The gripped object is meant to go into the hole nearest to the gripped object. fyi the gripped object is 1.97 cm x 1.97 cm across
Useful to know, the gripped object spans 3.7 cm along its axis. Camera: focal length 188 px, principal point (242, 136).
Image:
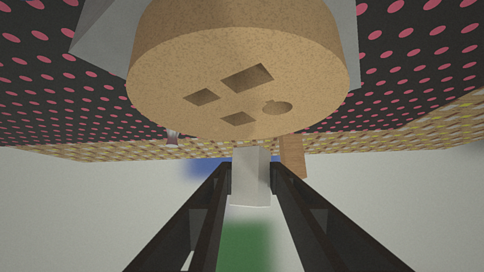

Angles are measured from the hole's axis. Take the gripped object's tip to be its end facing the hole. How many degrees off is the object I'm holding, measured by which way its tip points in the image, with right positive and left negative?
5°
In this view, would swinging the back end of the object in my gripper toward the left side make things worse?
Yes
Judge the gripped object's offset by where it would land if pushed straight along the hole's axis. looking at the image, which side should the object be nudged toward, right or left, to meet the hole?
left
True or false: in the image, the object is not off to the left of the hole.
True
